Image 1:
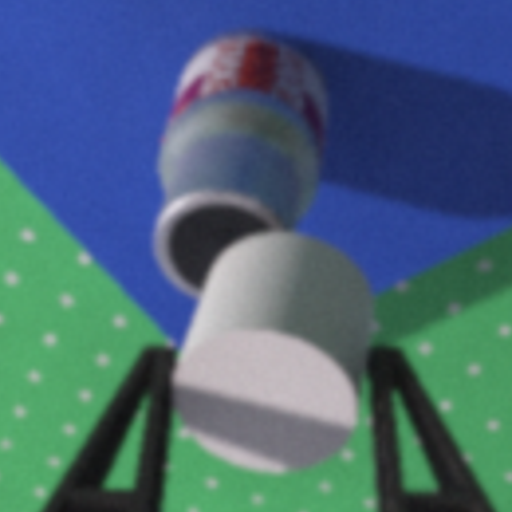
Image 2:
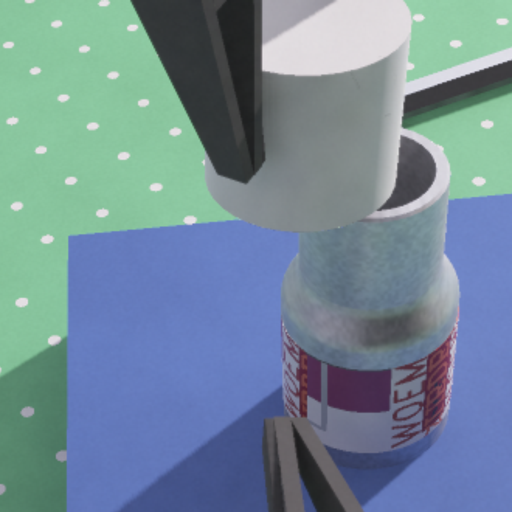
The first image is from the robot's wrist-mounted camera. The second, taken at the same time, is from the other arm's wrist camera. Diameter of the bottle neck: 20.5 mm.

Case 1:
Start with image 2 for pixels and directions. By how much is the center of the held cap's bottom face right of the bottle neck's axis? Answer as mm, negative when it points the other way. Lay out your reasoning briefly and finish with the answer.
Leading end at [299, 175], bottle neck at [373, 170]
Gap along the axis ≈ 4.5 mm
Pushed straight on, it lands at [300, 202]
Its miss has a component of 72.9 px left
Scale that way ≈ 7.53 px/mm
Offset = 72.9 / 7.53 = 9.7 mm
=> -9.7
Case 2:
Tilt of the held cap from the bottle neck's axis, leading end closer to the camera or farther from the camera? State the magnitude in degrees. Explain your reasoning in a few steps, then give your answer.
If it were straight, the held cap would be seen about 51° from end-on
It's seen about 55° from end-on
Its tail end leans 55 - 51 = 4° farther from the camera, so its leading end points closer to the camera
=> 4° closer
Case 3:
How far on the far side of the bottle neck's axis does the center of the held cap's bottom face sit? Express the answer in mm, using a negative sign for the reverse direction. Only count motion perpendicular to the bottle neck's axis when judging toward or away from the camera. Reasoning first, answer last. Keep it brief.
Image 2: leading end at [299, 175], bottle neck at [373, 170]
Image 1: leading end at [290, 303], bottle neck at [223, 251]
Let g be the gap along the axis, d the offset away from image 2's camera, and s the offset to the right in image 2
s ≈ -9.7 mm
In image 2 it looks -0.7 mm out along the axis: 0.78 g + 0.63 d + 0.02 s = -0.7
In image 1 it looks 11.1 mm across the axis (right is positive): -0.77 d - 0.64 s = 11.1
Solving: g = 4.5 mm, d = -6.4 mm
=> -6.4
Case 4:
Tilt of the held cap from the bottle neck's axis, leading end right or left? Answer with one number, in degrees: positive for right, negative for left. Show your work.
Leading end at [299, 175]
20 mm back along its center line: [305, 38]
If it were straight, that would be at [297, 45]
The difference has a component of 7.9 px right
At about 8.32 px/mm, that's 7.9 / 8.32 = 0.9 mm
Its tail end leans asin(0.9 / 20) = 3° that way, so its leading end points left
=> -3
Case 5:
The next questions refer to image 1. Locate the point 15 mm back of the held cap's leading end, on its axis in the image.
[273, 368]
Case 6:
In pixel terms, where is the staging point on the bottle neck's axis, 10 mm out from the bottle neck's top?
[215, 292]
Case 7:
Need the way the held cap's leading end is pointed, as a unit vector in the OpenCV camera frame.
[0.17, -0.65, 0.74]
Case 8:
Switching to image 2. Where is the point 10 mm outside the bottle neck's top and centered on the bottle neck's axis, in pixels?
[375, 109]
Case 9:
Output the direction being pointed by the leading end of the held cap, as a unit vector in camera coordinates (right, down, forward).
[0.06, 0.69, 0.73]
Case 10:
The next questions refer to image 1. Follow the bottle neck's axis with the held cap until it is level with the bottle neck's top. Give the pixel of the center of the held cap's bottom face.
[292, 285]
